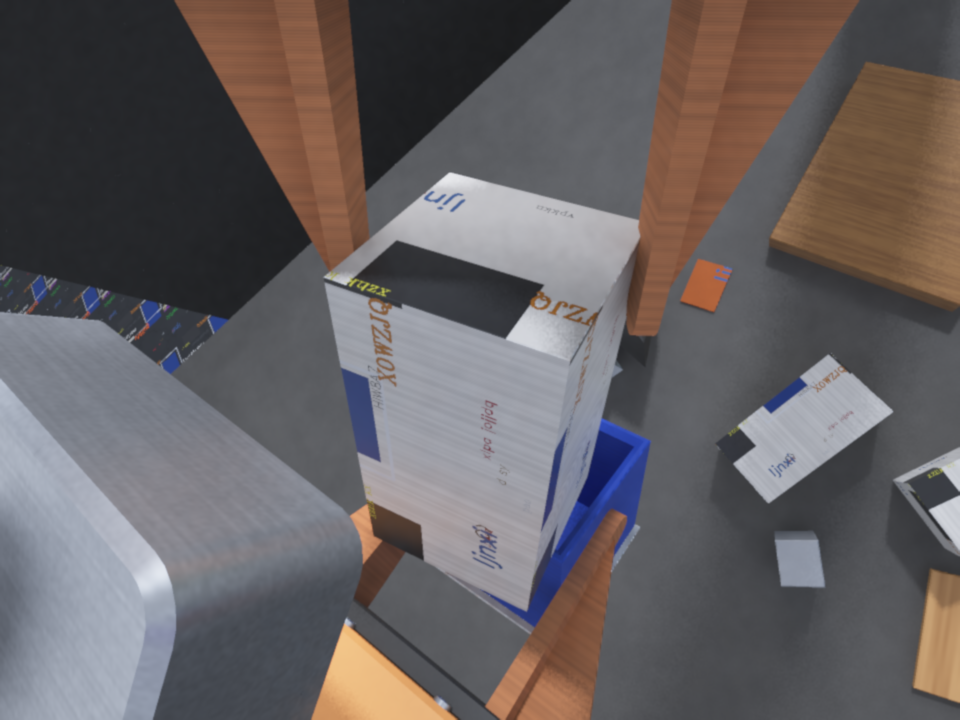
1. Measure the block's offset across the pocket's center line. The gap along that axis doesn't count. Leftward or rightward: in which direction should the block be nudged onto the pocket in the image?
Rightward
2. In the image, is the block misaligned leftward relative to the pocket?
Yes
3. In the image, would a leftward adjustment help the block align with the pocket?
No
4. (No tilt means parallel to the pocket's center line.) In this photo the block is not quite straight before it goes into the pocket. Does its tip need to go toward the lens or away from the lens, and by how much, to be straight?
Toward the lens, 3°
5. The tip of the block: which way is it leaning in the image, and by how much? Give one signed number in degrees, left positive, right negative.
4°
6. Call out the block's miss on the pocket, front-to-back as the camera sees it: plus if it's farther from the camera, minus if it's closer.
-20.2 mm
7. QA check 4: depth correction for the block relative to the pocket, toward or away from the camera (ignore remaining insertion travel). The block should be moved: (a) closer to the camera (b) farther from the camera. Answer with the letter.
b
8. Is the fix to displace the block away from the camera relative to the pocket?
Yes
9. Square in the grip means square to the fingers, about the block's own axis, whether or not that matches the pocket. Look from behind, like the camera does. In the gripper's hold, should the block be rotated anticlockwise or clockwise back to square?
It should be rotated anticlockwise by 24 degrees.
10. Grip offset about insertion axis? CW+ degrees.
+24°
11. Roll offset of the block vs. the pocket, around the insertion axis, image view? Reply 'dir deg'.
ccw 11
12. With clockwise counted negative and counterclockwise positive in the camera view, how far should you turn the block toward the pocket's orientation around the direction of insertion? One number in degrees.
-11°
